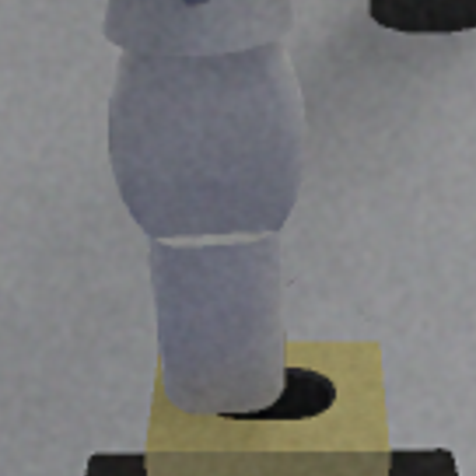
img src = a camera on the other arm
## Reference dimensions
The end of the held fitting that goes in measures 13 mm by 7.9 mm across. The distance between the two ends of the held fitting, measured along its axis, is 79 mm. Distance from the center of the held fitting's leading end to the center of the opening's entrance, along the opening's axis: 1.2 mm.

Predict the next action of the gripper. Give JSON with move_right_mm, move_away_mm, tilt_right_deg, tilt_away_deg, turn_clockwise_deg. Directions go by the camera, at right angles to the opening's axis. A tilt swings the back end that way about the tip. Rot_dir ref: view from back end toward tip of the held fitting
{"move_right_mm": 4.6, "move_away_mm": 0.0, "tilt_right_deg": 1, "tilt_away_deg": 15, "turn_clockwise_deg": 4}
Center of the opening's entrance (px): (268, 393)
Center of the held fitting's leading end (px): (224, 385)
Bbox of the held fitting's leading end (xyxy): [167, 357, 281, 414]
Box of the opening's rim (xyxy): [206, 370, 329, 416]
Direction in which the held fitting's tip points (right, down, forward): [0.05, 0.69, 0.72]
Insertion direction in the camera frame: [0.04, 0.85, 0.52]
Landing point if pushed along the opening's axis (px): (225, 394)
